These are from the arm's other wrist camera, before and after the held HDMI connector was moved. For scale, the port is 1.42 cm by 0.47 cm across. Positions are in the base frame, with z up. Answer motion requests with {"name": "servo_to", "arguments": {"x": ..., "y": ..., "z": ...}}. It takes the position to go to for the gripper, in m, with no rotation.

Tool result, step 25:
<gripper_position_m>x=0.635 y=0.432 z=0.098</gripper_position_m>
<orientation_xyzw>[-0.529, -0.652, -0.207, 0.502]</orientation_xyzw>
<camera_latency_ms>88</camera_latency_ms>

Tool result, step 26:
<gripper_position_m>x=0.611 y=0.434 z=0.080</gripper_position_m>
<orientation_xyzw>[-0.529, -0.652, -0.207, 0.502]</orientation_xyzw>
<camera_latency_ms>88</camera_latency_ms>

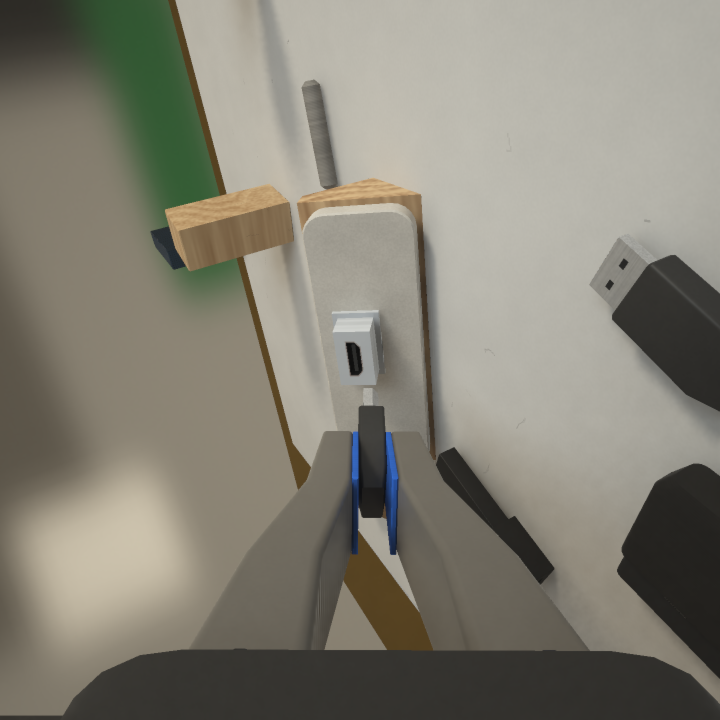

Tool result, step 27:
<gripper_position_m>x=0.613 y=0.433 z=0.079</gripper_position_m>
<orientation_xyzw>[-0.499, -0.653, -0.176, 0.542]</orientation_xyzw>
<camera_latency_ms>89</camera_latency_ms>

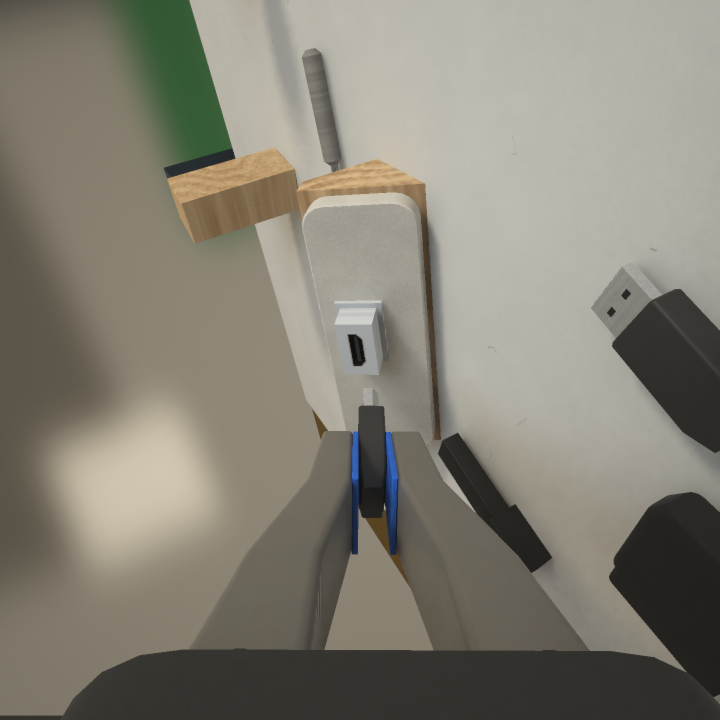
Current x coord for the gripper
0.613 m

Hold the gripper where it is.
{"name": "servo_to", "arguments": {"x": 0.613, "y": 0.433, "z": 0.079}}
